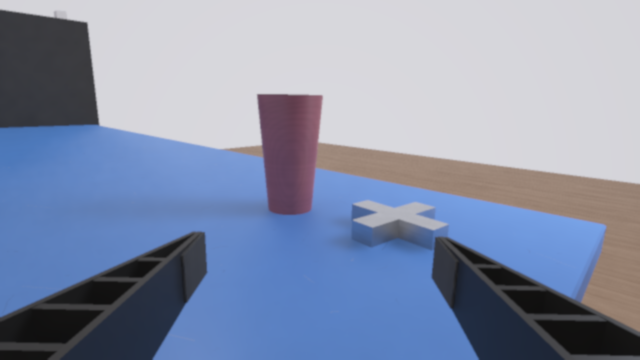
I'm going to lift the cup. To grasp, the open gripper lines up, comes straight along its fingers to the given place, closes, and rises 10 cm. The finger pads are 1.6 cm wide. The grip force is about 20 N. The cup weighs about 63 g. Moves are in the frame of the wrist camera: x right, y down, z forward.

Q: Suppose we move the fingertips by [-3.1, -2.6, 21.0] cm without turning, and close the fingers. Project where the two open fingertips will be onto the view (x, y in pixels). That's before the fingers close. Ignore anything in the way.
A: [244, 179] and [329, 181]

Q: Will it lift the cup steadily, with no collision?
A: No.
